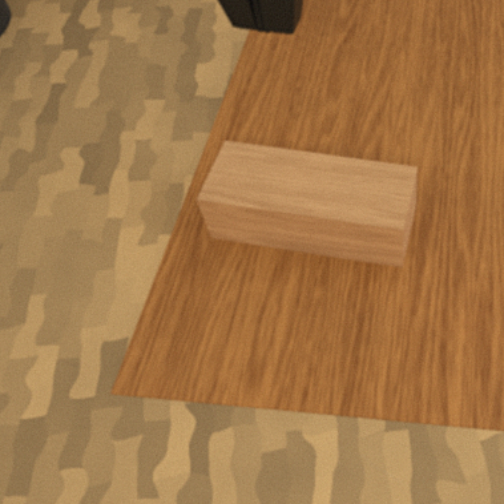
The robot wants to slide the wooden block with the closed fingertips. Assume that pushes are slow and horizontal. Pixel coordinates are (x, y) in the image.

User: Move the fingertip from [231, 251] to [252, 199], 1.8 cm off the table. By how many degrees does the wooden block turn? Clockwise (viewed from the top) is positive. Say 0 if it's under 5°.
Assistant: 18
